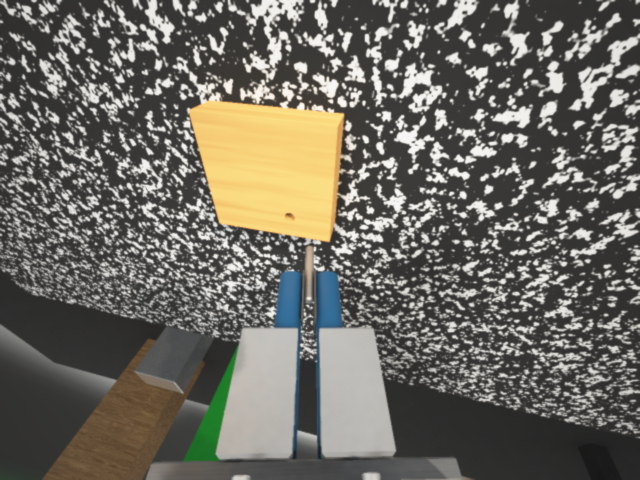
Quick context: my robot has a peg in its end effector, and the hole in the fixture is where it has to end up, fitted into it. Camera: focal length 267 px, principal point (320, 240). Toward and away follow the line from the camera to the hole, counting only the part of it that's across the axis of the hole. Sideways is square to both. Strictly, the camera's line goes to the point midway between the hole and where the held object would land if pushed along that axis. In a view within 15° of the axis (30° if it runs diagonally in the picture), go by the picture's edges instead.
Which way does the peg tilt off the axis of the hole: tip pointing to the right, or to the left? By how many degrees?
13° left

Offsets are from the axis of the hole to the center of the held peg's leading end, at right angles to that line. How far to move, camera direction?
14 mm toward the camera.

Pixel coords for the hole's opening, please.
(289, 217)

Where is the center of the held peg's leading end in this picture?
(309, 248)

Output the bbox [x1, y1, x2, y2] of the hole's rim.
[284, 212, 294, 221]

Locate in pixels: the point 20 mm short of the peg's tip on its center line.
(309, 274)

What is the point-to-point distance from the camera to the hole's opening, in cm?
14.8 cm

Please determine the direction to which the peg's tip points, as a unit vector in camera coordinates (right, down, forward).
[-0.02, -0.67, 0.74]

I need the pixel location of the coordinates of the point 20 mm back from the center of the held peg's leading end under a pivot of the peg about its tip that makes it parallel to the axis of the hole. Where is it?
(300, 273)

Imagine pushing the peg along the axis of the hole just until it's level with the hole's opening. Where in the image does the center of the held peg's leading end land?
(310, 245)

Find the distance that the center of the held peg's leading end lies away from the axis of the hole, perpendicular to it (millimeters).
22
